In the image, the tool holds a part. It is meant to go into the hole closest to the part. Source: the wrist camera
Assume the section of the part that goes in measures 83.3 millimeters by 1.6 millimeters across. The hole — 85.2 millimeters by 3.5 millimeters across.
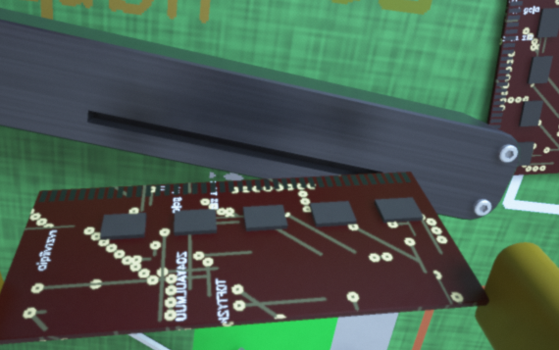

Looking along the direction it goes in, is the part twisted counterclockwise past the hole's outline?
Yes.
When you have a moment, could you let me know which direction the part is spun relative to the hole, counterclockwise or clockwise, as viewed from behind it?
Counterclockwise
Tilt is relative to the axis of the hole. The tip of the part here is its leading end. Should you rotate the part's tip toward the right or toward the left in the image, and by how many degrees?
Toward the right, 6°
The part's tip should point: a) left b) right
b
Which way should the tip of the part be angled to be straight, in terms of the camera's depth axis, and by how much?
Away from the camera, 18°
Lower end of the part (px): (232, 182)
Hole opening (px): (239, 147)
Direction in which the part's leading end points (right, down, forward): [-0.10, -0.65, 0.75]
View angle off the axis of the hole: 17°
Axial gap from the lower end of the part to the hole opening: 27 mm
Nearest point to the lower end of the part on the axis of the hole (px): (238, 184)
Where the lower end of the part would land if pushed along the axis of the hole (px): (233, 146)
